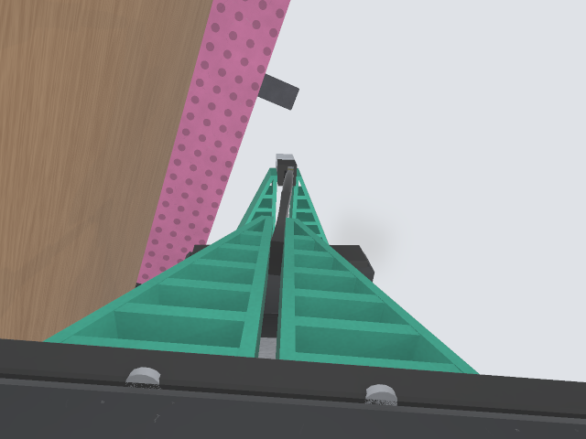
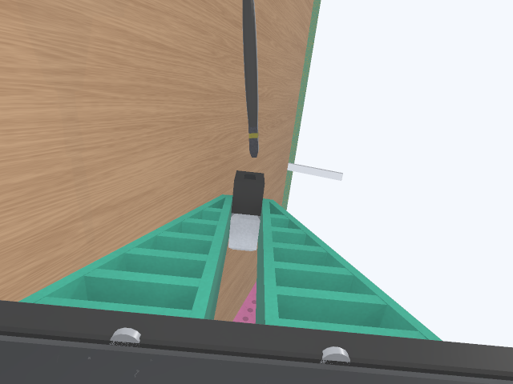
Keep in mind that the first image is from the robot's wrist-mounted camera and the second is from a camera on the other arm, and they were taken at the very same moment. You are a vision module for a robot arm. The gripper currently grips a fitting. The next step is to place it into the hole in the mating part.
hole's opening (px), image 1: (287, 175)
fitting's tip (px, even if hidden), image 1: (290, 170)
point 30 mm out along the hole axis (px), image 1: (292, 192)
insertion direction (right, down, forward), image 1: [-0.10, -0.42, 0.90]
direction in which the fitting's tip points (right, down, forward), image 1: [0.04, -0.40, 0.91]
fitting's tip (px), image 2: (254, 156)
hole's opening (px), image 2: (249, 176)
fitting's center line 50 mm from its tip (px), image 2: (248, 10)
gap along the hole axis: 6.7 mm
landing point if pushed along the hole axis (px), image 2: (252, 172)
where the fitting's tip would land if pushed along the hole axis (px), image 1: (289, 167)
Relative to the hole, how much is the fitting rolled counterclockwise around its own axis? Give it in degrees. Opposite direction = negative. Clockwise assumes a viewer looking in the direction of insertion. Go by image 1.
-3
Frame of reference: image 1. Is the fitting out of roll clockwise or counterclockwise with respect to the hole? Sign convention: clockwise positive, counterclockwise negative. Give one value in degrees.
3
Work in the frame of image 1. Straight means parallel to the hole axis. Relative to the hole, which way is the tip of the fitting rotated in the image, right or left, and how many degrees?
Right, 8 degrees
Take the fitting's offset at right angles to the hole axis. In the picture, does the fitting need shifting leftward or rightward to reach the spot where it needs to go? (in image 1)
It needs shifting leftward.
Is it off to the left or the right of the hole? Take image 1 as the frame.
right
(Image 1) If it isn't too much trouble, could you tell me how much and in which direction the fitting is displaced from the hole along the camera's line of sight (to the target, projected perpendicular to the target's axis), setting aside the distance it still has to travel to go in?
4.8 mm toward the camera
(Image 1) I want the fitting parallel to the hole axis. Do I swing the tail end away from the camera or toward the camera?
away
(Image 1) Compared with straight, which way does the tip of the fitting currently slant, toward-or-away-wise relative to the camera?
Away from the camera
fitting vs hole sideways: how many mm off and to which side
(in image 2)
1.0 mm, right
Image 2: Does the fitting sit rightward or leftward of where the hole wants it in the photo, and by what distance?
Rightward, 1.0 mm
